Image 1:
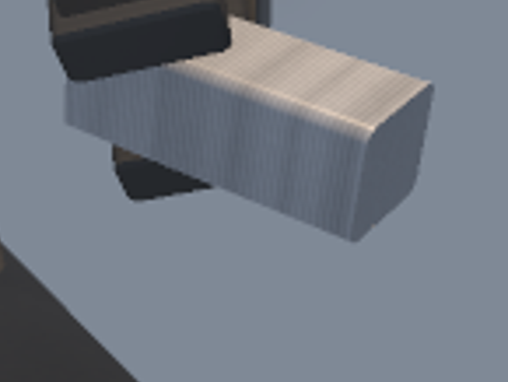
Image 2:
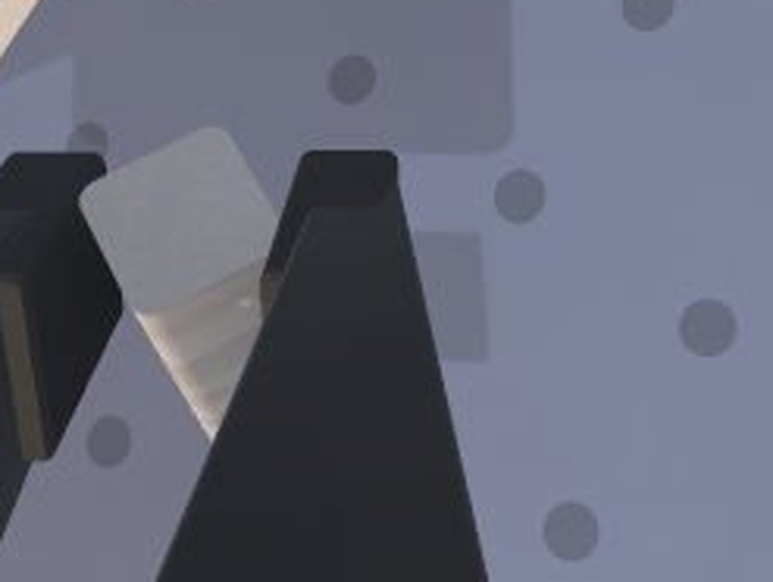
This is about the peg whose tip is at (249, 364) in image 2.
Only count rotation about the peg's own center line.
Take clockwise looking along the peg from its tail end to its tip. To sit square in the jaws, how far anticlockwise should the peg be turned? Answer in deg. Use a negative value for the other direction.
-31

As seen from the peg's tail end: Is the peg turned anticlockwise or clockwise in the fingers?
Anticlockwise

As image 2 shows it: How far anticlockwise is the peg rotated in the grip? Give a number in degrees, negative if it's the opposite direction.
+31

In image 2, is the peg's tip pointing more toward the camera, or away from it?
Away

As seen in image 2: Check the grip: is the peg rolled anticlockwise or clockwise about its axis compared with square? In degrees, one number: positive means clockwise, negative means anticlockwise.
-31
